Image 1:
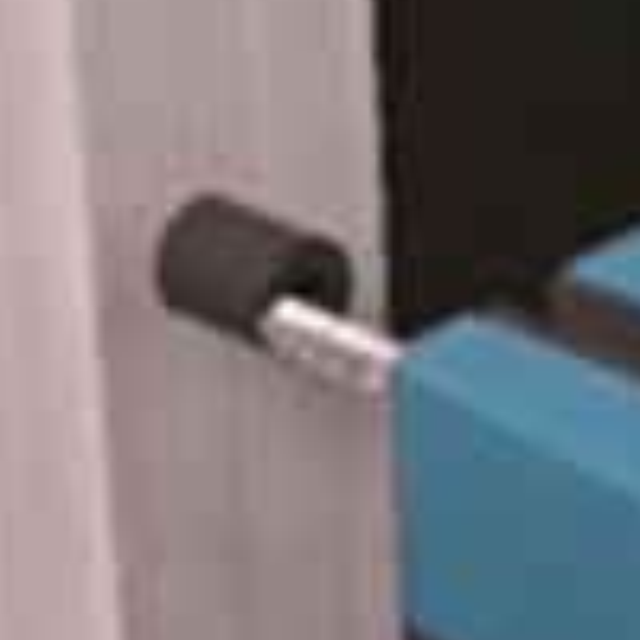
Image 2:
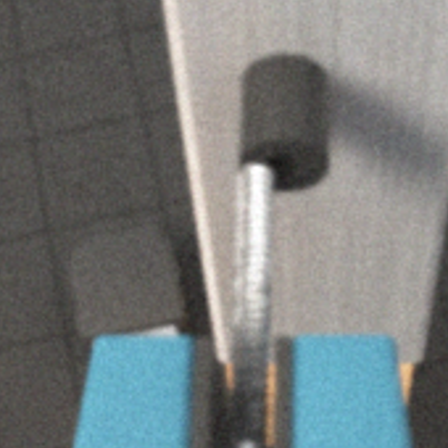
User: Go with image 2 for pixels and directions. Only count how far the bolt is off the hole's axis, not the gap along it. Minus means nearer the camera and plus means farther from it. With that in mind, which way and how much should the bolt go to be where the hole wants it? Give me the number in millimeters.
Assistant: -1 mm
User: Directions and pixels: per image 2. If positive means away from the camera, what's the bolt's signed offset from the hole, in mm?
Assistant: +1 mm
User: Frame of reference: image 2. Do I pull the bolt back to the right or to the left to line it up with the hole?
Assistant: right
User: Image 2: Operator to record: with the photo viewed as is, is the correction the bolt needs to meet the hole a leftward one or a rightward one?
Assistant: Rightward
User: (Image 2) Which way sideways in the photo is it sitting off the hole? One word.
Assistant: left
